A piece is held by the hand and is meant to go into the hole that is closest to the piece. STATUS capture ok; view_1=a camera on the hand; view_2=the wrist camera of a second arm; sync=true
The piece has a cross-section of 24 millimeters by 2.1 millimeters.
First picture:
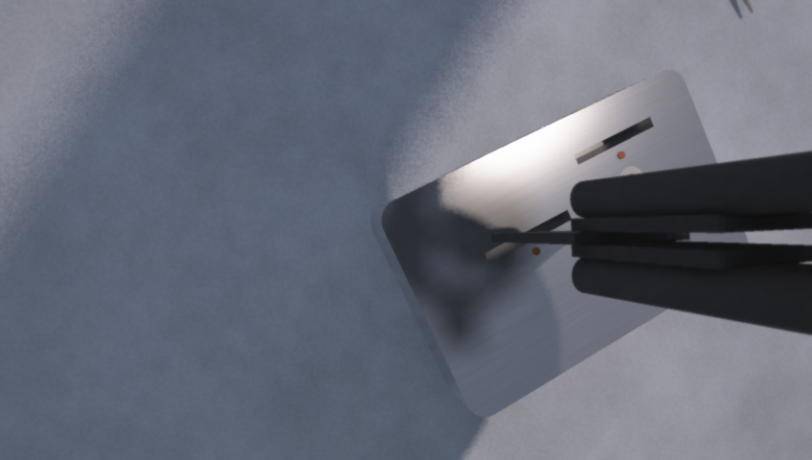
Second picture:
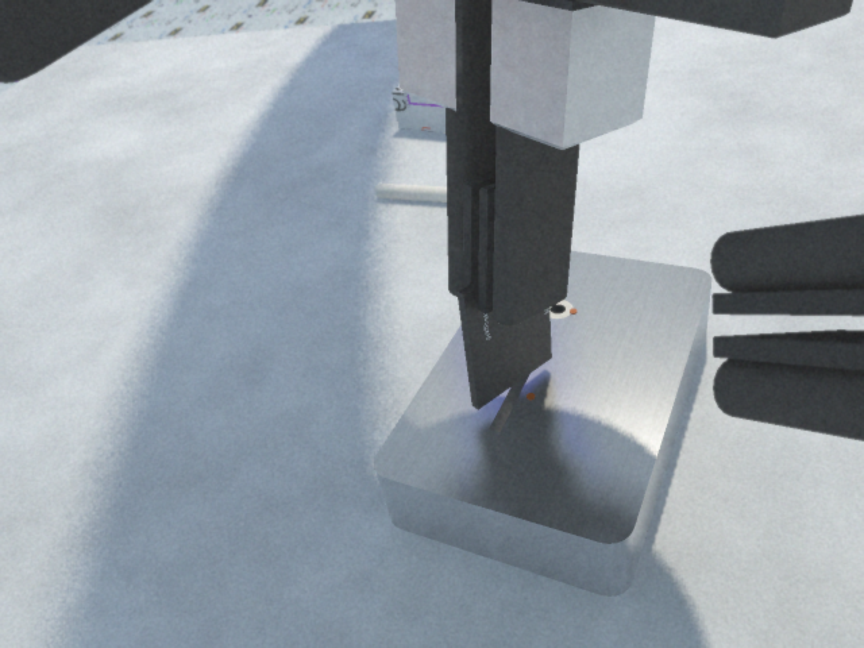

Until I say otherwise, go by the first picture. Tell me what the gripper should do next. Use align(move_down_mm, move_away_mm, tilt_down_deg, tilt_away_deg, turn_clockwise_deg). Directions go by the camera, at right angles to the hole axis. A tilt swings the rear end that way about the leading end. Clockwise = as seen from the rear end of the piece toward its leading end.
align(0.1, -0.2, 1, -2, -24)
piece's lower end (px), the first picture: (537, 236)
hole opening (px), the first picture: (529, 236)
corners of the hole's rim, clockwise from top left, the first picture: (484, 253), (567, 209), (571, 219), (489, 263)
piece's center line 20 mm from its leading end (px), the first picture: (590, 236)
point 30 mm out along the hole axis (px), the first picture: (606, 238)
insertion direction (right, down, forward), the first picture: [-0.21, 0.00, 0.98]
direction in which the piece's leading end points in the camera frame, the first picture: [-0.25, 0.01, 0.97]
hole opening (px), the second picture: (514, 393)
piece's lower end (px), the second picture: (513, 381)
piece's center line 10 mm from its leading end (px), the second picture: (510, 349)
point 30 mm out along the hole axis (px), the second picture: (502, 293)
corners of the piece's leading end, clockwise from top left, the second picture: (472, 406), (545, 354), (552, 358), (478, 410)
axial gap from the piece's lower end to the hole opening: 3.5 mm
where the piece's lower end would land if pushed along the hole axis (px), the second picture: (514, 392)
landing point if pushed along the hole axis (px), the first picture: (530, 235)
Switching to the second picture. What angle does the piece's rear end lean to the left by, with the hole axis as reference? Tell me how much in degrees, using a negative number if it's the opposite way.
-1.3
